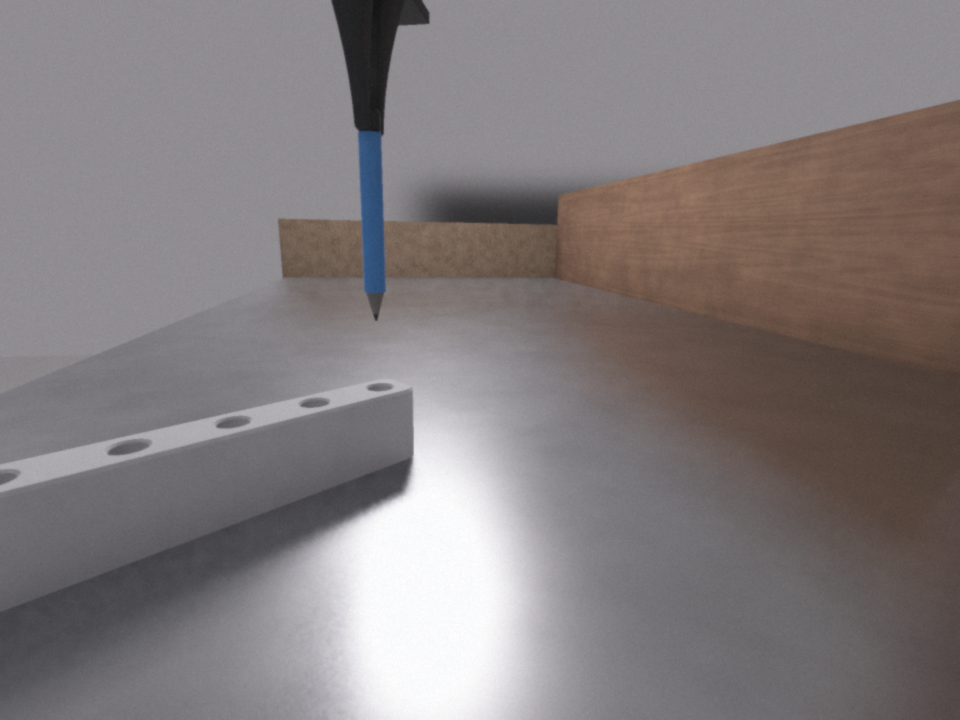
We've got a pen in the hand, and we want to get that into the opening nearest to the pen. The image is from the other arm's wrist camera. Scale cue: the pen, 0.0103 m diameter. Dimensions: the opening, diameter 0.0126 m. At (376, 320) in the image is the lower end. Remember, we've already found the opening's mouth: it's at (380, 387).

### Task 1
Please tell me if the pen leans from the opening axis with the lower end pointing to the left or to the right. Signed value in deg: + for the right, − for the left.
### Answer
0
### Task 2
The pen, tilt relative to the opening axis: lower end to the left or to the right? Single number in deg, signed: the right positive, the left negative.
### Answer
0
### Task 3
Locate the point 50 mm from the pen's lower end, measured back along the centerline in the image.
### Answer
(372, 215)
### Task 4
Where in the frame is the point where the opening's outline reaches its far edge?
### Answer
(379, 383)
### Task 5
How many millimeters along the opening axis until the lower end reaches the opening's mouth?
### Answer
34.2 mm
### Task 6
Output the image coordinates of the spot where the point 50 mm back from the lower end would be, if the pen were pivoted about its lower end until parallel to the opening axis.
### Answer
(372, 215)
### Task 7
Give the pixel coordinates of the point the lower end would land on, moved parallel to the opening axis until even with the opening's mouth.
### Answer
(378, 386)
